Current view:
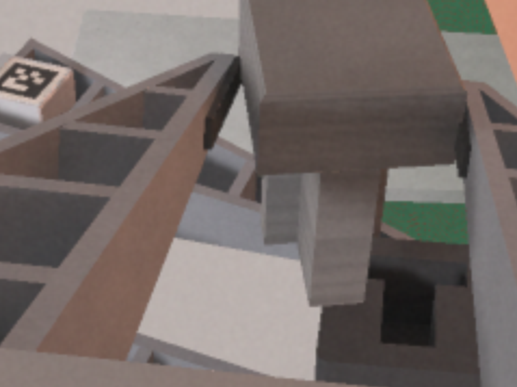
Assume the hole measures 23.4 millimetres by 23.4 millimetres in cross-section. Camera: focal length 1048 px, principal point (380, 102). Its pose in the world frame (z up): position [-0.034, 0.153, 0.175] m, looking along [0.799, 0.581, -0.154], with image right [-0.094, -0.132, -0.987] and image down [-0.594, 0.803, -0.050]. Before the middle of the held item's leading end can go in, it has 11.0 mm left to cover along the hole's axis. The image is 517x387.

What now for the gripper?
Twist the held item 14° clockwise, as seen from its tail end. Shift the held item 17 mm right and 2 mm farther from the camera. Then slide it straight in.
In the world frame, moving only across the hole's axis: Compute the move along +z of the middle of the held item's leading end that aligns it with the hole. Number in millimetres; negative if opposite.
-17
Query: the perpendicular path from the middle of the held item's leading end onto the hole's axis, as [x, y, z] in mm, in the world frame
[-0.6, -1.1, -16.9]
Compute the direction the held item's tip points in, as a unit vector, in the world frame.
[0.02, 1.00, -0.04]
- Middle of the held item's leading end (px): (326, 260)
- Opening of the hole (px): (409, 299)
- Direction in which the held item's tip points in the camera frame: [-0.10, 0.80, 0.60]
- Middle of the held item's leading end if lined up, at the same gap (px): (414, 260)
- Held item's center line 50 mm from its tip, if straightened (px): (338, 41)
